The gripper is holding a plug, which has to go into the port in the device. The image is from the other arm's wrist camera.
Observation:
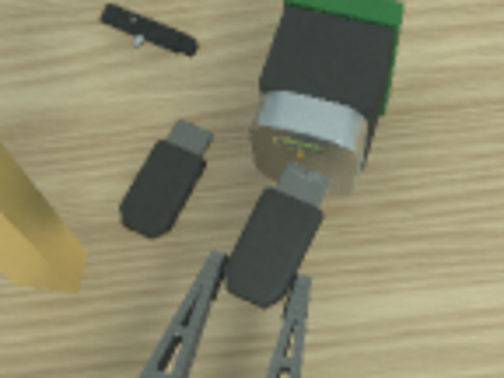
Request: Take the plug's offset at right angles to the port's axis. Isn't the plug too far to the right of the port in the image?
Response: Yes

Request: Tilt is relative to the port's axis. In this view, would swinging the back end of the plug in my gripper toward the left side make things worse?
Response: Yes

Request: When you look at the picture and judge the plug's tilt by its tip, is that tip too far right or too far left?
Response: The tip is too far right.

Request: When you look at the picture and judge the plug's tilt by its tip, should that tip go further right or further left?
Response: The tip should go further left.

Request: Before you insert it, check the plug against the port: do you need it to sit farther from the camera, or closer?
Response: Closer

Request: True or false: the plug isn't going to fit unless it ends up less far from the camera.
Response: True
